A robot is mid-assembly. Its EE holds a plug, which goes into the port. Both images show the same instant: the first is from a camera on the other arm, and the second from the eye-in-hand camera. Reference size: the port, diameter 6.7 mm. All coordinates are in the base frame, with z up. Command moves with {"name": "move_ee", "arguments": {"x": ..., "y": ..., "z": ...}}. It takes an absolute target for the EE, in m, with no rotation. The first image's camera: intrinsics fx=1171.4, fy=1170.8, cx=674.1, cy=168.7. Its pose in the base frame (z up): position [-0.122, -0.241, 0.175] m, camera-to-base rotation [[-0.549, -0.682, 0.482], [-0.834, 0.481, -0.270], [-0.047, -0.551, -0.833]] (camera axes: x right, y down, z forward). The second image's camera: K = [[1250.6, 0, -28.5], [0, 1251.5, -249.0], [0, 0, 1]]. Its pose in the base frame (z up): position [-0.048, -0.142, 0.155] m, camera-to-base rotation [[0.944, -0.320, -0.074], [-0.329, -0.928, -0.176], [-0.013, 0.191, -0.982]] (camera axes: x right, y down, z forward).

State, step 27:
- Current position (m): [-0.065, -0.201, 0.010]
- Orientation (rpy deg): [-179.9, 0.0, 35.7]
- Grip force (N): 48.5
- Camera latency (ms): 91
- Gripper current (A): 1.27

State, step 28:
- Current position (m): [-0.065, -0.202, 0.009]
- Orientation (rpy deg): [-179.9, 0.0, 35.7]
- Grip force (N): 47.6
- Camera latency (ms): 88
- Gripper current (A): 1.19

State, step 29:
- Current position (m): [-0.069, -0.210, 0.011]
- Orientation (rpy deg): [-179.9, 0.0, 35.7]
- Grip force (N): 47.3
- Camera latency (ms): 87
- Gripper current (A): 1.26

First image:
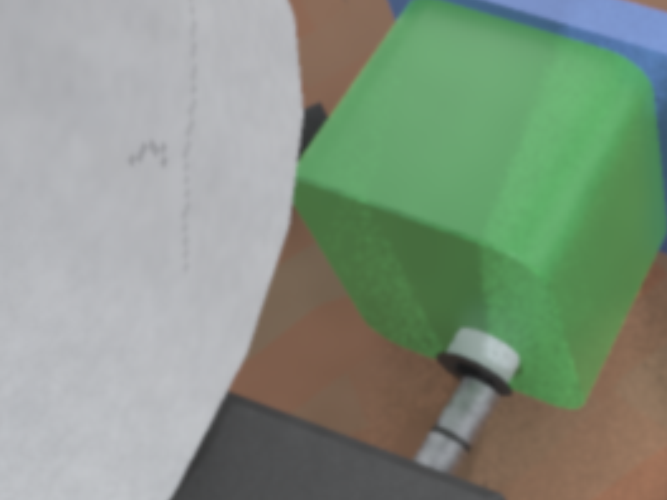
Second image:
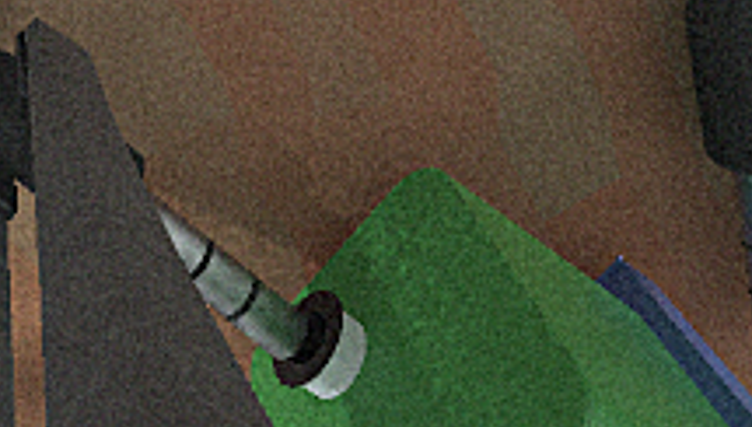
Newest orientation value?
[-179.9, 0.0, 35.7]
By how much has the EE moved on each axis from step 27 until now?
[-0.004, -0.009, 0.001]
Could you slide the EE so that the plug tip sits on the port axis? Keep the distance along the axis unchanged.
{"name": "move_ee", "arguments": {"x": -0.068, "y": -0.209, "z": 0.012}}
